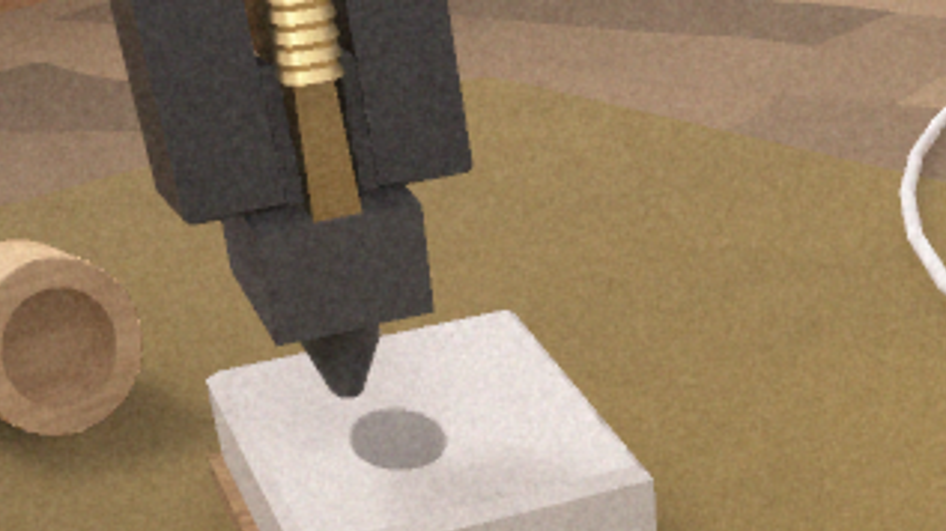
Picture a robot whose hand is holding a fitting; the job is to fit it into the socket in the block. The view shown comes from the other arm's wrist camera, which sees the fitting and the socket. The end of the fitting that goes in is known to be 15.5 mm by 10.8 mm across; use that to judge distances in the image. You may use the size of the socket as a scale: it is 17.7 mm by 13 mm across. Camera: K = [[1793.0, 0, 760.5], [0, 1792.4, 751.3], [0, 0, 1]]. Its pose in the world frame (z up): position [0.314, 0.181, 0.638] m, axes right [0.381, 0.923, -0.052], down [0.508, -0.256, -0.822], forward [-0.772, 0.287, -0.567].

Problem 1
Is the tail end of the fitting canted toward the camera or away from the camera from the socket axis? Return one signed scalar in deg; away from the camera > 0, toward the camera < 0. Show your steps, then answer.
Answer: If it were straight, the fitting would be seen about 62° from end-on
It's seen about 60° from end-on
Its tail end leans 62 - 60 = 2° toward the camera, so its leading end points away from the camera
So: -2
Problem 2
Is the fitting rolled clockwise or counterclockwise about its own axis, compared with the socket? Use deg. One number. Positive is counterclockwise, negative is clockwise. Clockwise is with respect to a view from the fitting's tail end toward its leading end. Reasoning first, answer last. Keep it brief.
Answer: Across its leading end, its midline runs from (330,390) to (362,382)
Matched to the socket, that would run from (329,390) to (362,383)
So it's rolled about 1° counterclockwise
So: 1
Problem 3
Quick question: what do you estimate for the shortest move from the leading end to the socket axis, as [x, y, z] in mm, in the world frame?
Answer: [-0.3, 6.0, 0.0]
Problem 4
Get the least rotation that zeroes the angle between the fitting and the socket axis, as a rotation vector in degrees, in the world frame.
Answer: [0, -3, 0]
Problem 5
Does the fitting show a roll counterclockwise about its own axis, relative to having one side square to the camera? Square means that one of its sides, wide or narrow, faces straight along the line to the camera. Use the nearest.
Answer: Yes
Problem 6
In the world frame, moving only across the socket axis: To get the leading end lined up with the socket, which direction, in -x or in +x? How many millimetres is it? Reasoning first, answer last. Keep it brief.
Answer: Move right ≈ 5.9 mm, along [0.15, 0.99, -0.02]
Move away from the camera ≈ 1.2 mm, along [-0.98, 0.15, 0.10]
x: 5.9 × 0.15 + 1.2 × -0.98 = -0.3 mm
So: -x, 0.3 mm
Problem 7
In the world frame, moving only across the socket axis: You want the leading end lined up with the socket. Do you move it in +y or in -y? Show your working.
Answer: Move right ≈ 5.9 mm, along [0.15, 0.99, -0.02]
Move away from the camera ≈ 1.2 mm, along [-0.98, 0.15, 0.10]
y: 5.9 × 0.99 + 1.2 × 0.15 = 6.0 mm
So: +y
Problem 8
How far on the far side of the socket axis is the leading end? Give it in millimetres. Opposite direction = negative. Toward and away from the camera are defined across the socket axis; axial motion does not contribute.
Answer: -1.2
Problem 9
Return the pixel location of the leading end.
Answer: (346,386)
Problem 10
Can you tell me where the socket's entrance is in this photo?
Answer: (398,437)
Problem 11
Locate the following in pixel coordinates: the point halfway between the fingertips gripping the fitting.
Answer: (315,184)
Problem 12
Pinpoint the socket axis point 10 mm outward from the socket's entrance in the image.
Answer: (388,373)
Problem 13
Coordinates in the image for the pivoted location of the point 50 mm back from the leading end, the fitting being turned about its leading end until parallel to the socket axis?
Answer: (280,8)
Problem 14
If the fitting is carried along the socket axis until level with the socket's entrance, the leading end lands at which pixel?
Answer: (356,447)
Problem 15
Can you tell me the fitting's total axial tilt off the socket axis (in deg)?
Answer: 3°
